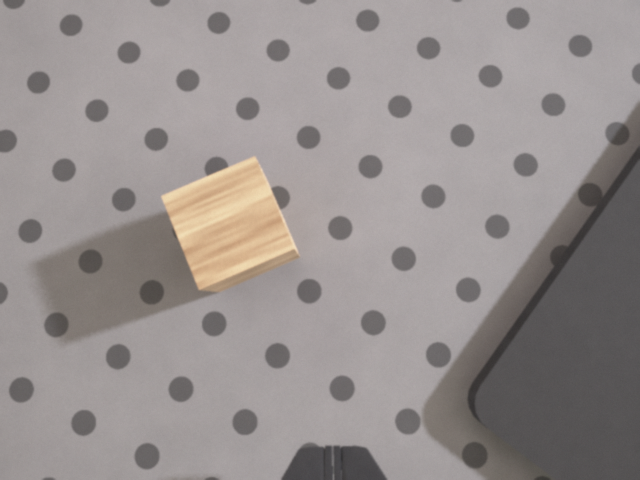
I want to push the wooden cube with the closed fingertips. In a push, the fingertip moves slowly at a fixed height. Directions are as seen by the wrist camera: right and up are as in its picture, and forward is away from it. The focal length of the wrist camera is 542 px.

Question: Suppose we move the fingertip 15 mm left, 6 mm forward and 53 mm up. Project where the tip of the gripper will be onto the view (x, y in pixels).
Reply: (276, 246)

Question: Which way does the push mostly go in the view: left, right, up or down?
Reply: up

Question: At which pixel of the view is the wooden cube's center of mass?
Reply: (236, 229)

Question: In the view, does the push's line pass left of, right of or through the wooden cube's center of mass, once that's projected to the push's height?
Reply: Right of it

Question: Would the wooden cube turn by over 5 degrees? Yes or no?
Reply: Yes
